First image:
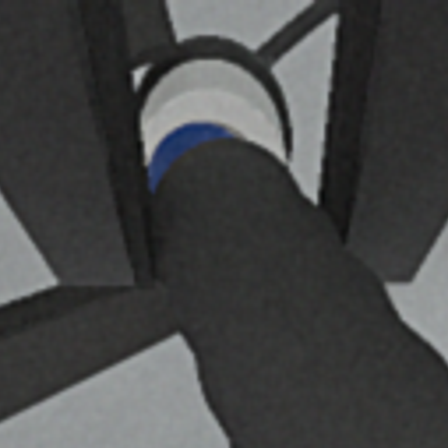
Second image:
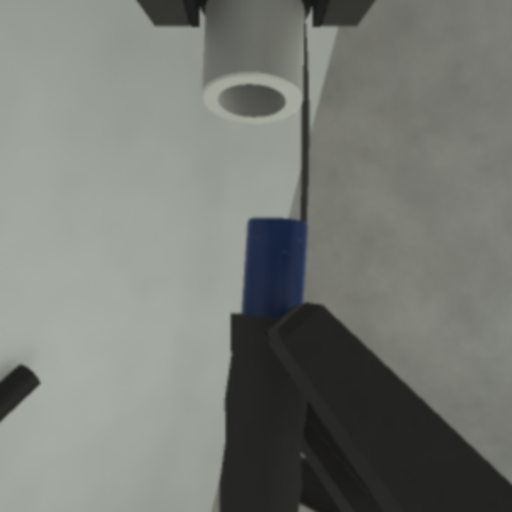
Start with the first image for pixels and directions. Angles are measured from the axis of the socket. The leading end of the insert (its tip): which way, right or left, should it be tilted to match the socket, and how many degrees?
Right, 9.0°

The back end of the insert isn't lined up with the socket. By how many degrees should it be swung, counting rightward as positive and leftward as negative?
-9.0°

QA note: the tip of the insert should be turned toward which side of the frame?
Right

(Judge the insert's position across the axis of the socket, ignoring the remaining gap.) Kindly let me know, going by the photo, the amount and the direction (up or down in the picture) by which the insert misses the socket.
Up, 5.6 mm

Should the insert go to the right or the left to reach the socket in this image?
The right

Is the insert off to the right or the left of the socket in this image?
The left

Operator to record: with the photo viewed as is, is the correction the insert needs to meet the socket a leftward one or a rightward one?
Rightward
